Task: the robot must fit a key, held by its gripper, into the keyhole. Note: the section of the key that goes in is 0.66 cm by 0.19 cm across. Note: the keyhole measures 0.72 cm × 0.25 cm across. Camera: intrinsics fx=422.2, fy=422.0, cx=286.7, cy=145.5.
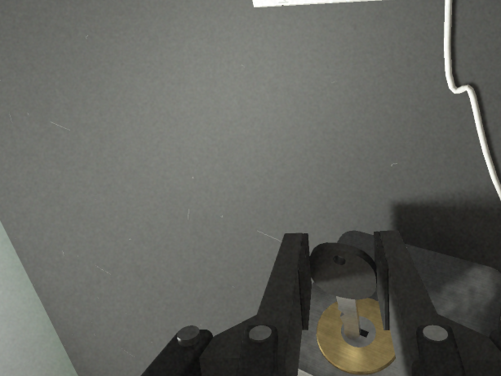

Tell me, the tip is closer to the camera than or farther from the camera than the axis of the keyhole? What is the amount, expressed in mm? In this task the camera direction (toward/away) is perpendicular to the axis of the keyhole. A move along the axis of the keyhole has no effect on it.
2.4 mm closer
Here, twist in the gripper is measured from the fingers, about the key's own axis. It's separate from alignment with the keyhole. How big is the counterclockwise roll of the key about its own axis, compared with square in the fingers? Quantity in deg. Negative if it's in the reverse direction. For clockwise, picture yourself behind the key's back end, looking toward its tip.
-17
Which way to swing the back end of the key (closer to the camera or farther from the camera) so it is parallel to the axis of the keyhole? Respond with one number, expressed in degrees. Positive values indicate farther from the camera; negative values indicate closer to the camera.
-1
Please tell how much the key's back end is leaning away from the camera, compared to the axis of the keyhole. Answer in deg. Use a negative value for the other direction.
1
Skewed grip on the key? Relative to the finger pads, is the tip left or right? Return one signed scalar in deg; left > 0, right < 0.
-4
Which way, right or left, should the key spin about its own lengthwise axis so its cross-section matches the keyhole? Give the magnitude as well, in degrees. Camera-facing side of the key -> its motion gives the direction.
8° left
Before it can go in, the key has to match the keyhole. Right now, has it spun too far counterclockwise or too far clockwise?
counterclockwise
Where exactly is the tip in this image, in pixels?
(351, 337)
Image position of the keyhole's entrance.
(358, 331)
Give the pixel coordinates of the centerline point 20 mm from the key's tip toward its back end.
(346, 300)
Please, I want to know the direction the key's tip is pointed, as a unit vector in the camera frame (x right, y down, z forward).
[0.17, 0.85, 0.51]
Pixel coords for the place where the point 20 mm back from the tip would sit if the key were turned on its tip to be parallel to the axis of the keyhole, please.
(348, 301)
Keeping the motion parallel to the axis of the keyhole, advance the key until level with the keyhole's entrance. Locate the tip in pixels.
(351, 337)
